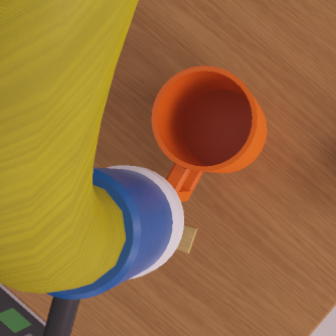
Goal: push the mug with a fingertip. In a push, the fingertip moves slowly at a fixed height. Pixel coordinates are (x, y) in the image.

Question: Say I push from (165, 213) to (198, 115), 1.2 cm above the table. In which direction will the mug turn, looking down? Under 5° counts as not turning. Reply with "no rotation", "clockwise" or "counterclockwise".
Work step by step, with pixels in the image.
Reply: In the image, it goes mostly up.
The center of mass is at (212, 132). Projected to the push's height, it's at (217, 135).
The push's line passes left of the center of mass.
Pushing up, left of the center of mass, turns it clockwise.
Answer: clockwise
